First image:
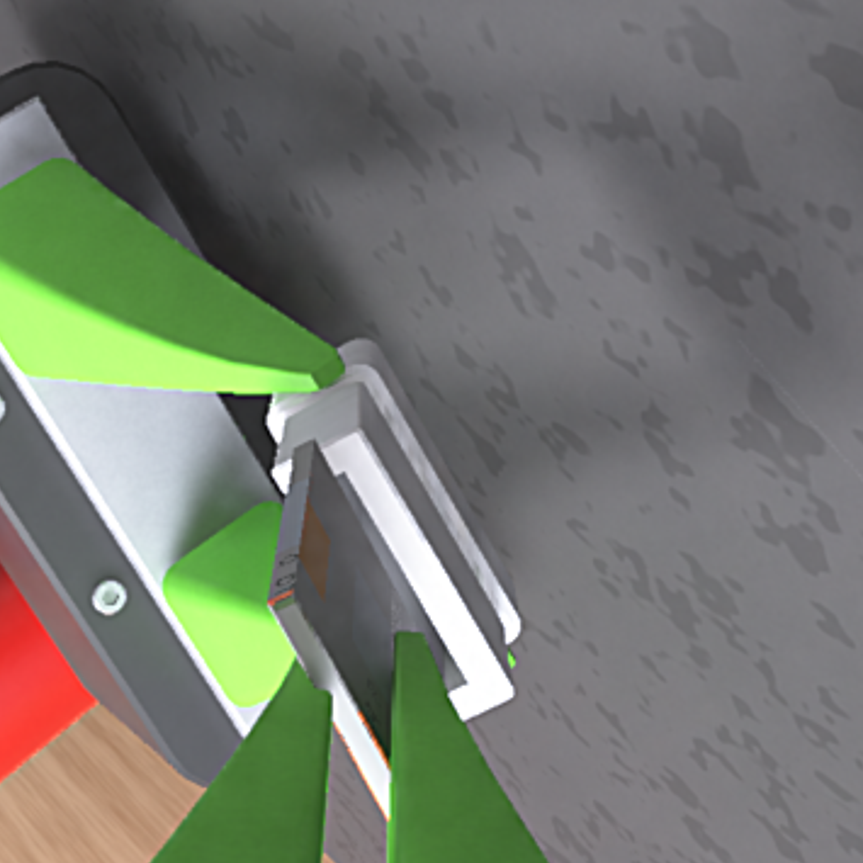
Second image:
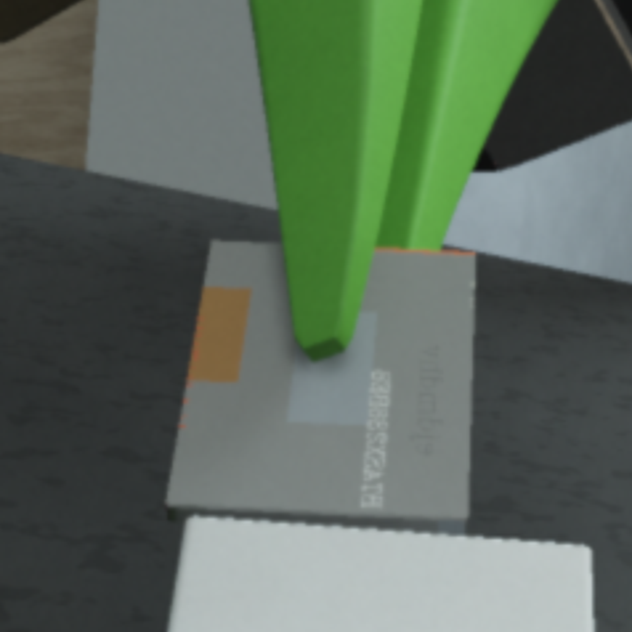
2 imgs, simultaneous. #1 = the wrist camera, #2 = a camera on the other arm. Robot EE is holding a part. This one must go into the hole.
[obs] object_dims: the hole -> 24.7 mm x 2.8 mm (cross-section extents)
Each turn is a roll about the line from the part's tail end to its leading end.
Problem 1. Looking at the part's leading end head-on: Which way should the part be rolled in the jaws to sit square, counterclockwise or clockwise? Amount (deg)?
counterclockwise, 30 deg

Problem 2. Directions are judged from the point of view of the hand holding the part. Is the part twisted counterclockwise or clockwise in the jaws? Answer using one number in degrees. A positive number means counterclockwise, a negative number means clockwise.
30
